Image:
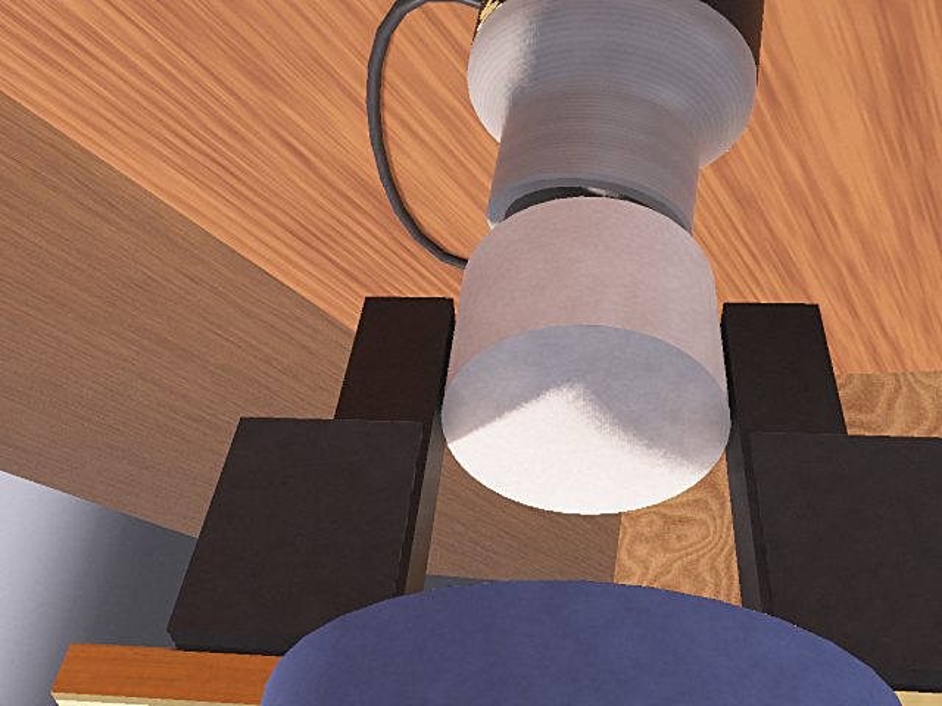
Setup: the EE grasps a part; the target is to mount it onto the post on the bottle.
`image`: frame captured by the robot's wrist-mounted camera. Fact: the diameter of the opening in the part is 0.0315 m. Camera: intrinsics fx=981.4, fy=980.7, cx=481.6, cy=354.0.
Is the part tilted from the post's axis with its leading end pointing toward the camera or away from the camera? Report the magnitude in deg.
Away, 23 degrees
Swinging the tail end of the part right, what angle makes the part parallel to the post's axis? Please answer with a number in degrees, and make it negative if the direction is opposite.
-5
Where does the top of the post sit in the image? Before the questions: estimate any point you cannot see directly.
[586, 232]
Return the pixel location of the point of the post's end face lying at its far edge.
[580, 275]
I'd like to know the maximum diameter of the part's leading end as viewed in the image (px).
252 px
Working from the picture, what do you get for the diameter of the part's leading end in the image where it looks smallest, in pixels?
188 px
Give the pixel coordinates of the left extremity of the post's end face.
[489, 218]
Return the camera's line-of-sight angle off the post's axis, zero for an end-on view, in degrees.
61 degrees
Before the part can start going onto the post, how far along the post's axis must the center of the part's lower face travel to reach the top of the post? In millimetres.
10.7 mm
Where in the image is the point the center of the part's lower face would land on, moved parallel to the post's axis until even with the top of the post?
[596, 232]
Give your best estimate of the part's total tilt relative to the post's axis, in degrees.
24 degrees
